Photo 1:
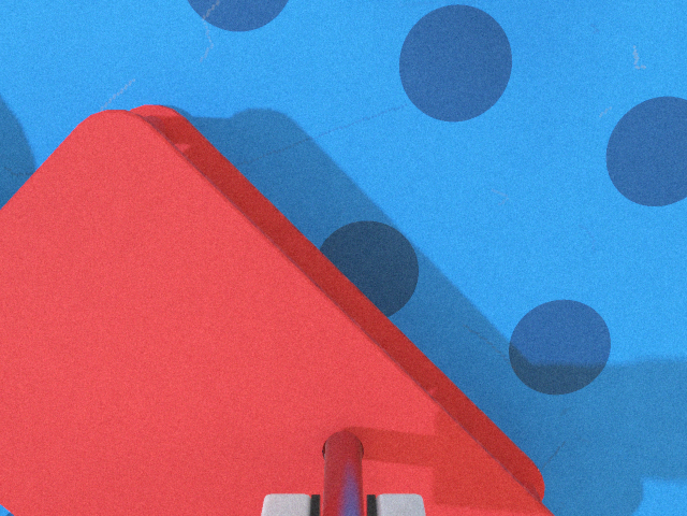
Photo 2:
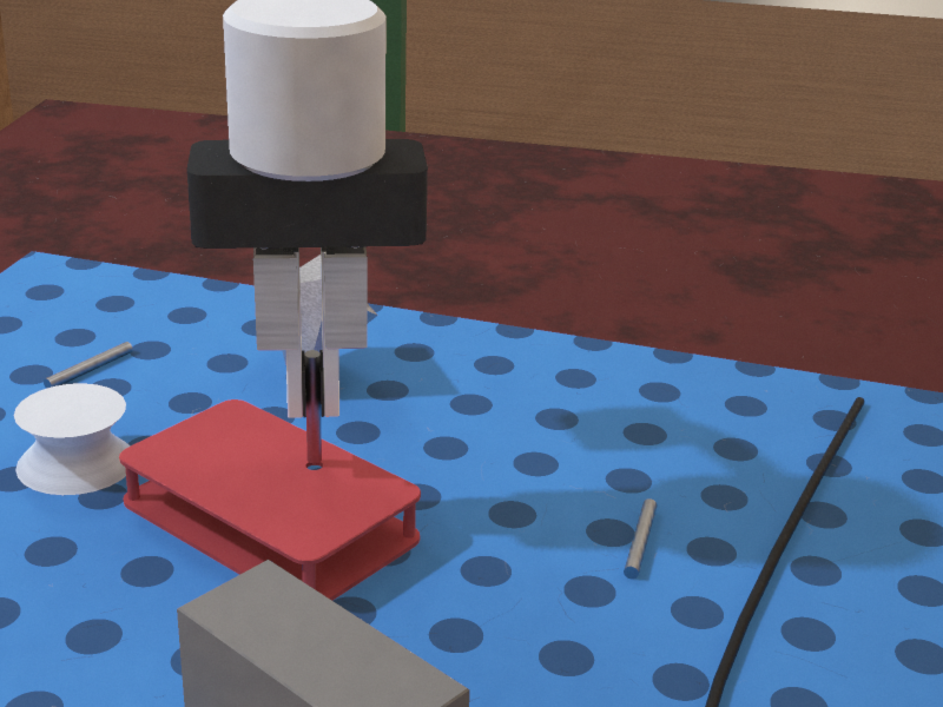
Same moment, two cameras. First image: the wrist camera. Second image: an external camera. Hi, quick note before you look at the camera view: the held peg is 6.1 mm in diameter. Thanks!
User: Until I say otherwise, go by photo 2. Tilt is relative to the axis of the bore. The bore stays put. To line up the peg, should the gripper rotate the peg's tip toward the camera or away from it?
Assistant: Rotate the tip 2° toward the camera.

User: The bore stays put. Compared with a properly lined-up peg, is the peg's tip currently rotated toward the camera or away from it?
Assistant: The tip is rotated 2° away from the camera.

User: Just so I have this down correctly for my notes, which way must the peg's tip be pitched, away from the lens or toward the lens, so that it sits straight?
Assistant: Toward

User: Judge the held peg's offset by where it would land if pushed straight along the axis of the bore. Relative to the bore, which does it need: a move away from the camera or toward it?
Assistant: toward

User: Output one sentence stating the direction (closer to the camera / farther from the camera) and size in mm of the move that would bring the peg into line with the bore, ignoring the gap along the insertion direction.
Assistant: Move it 2.0 mm closer to the camera.

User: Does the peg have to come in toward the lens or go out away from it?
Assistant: in
